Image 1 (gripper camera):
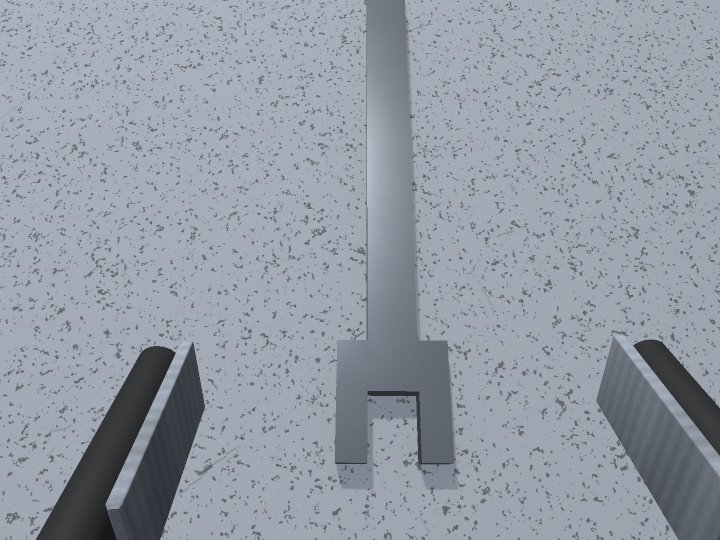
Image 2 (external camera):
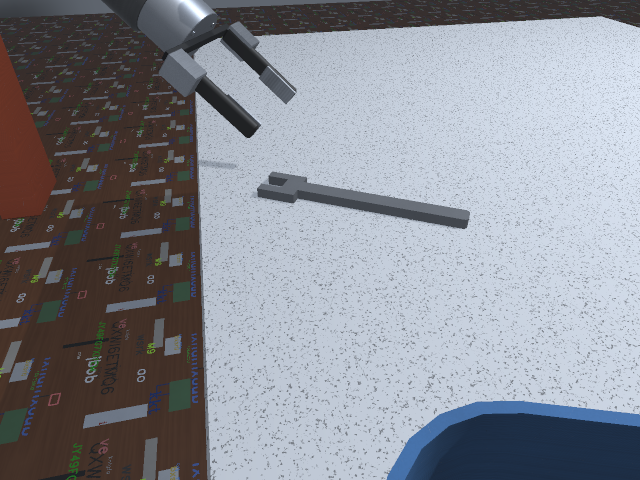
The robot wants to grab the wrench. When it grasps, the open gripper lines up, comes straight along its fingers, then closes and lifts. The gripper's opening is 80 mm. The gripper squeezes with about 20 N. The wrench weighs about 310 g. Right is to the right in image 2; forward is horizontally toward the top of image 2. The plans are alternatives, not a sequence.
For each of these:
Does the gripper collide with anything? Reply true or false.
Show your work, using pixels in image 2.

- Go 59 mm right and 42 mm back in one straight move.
Path of the gripper's tip: (275, 113) to (340, 131)
Height above the table: 81 mm to 81 mm
Nothing is in the way.
Answer: false

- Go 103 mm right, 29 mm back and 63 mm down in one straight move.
Path of the gripper's tip: (275, 113) to (383, 187)
Height above the table: 81 mm to 18 mm
Nothing is in the way.
Answer: false

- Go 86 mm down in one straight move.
Path of the gripper's tip: (275, 113) to (280, 193)
Height above the table: 81 mm to -6 mm
After 76 mm, a finger hits the table at (289, 171).
Answer: true

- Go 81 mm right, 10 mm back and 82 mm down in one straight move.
Path of the gripper's tip: (275, 113) to (358, 195)
Height above the table: 81 mm to -1 mm
After 106 mm, a finger hits the table at (357, 174).
Answer: true

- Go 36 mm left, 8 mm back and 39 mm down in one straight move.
Path of the gripper's tip: (275, 113) to (239, 155)
Height above the table: 81 mm to 42 mm
Nothing is in the way.
Answer: false
